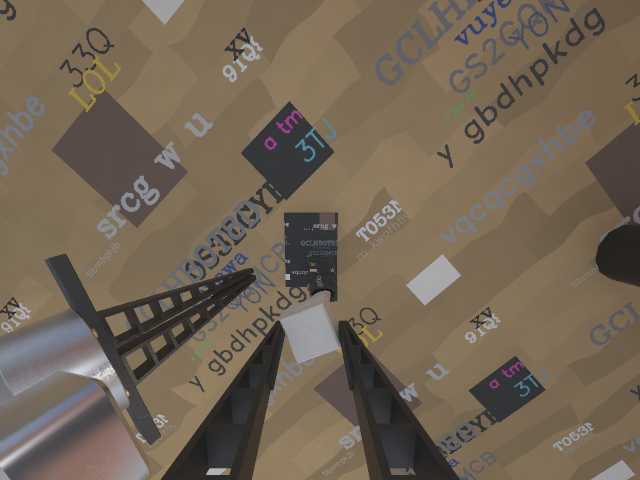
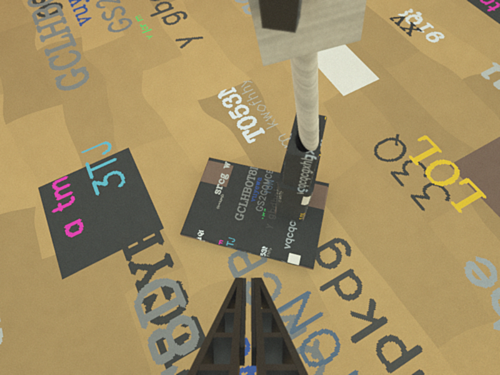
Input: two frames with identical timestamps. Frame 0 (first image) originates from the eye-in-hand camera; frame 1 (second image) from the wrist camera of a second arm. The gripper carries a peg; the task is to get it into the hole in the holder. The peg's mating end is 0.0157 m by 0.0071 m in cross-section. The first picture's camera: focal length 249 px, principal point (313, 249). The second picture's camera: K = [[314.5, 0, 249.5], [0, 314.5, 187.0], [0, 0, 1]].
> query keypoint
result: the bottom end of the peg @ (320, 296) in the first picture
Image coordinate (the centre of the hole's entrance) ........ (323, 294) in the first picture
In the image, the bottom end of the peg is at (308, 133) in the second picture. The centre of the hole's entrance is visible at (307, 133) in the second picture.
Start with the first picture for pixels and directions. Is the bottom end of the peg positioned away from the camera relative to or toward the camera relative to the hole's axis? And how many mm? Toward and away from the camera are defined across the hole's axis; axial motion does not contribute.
Away, 0.3 mm

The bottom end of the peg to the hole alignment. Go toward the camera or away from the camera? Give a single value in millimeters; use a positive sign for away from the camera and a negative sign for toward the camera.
-0.3

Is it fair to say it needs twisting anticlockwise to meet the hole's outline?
No

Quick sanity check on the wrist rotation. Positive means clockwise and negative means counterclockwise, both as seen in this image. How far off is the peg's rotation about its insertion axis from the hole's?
-23°

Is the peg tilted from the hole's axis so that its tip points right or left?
Right

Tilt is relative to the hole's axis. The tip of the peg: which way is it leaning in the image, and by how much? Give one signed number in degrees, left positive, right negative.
-5°

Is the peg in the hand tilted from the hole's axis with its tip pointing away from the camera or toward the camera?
Away

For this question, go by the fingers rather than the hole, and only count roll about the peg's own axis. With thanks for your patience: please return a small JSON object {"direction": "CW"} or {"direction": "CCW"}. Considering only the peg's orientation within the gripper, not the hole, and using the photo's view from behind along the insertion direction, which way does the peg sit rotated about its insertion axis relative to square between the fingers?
{"direction": "CCW"}

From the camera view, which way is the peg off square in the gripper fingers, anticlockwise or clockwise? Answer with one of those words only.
anticlockwise
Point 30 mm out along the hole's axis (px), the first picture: (325, 311)
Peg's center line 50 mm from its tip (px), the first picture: (314, 318)
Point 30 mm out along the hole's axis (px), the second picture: (319, 76)
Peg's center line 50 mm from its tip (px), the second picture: (301, 22)
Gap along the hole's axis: 3.2 mm
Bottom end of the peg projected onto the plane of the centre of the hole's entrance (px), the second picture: (307, 138)
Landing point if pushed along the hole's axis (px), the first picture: (320, 294)
